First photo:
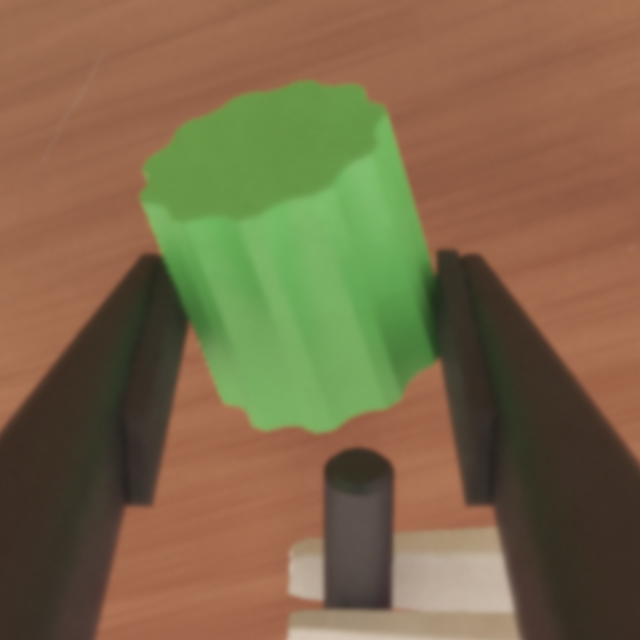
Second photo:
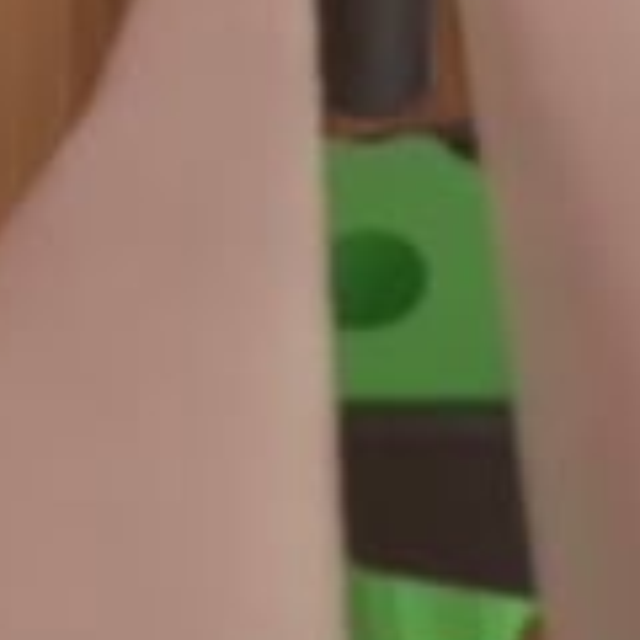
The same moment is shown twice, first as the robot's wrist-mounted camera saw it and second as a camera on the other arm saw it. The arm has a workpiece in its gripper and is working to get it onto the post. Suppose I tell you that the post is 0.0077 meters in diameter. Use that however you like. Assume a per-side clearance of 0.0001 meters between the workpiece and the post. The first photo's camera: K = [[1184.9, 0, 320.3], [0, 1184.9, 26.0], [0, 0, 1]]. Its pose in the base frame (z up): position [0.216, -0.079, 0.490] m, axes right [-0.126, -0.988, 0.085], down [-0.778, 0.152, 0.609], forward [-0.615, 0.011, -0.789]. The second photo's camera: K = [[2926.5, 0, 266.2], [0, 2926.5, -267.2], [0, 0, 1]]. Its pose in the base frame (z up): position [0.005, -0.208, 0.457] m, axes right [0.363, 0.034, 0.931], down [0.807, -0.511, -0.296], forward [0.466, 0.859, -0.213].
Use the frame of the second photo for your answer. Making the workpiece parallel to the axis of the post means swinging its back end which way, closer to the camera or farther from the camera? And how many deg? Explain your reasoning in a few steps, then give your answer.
Leading end at (363, 279)
10 mm back along its center line: (378, 385)
If it were straight, that would be at (361, 417)
The difference has a component of 26.5 px farther from the camera
At about 9.5 px/mm, that's 26.5 / 9.5 = 2.8 mm
Its back end leans asin(2.8 / 10) = 16° that way, so its leading end points closer to the camera
Answer: 16 deg closer

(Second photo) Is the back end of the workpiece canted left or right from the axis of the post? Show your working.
Leading end at (363, 279)
10 mm back along its center line: (378, 385)
If it were straight, that would be at (361, 417)
The difference has a component of 17.1 px right
At about 16.13 px/mm, that's 17.1 / 16.13 = 1.1 mm
Its back end leans asin(1.1 / 10) = 6° that way, so its leading end points left
Answer: Right

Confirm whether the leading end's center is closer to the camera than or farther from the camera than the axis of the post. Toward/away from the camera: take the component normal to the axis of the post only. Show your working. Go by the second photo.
The second photo: leading end at (363, 279), post at (366, 93)
The first photo: leading end at (331, 344), post at (359, 465)
Let g be the gap along the axis, d the offset away from the second photo's camera, and s the offset to the right in the second photo
s ≈ 0.0 mm
In the second photo it looks 11.1 mm out along the axis: 0.87 g - 0.49 d = 11.1
In the first photo it looks -3.0 mm across the axis (right is positive): -1.0 d + 0.08 s = -3.0
Solving: g = 14.4 mm, d = 3.0 mm
Answer: Farther

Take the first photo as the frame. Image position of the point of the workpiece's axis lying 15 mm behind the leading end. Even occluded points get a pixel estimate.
(288, 223)

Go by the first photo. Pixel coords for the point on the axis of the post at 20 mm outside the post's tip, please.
(360, 295)

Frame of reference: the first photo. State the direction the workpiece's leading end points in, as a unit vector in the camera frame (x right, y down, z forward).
[0.27, 0.88, 0.39]

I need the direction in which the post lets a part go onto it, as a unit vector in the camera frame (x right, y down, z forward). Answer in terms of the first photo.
[0.00, 0.96, 0.29]

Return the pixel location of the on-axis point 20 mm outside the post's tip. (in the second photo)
(362, 385)

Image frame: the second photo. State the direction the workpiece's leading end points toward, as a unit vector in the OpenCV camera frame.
[-0.12, -0.78, -0.62]

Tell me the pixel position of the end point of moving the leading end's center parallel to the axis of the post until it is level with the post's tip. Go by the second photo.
(366, 68)

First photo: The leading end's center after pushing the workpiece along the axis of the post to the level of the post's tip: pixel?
(330, 465)
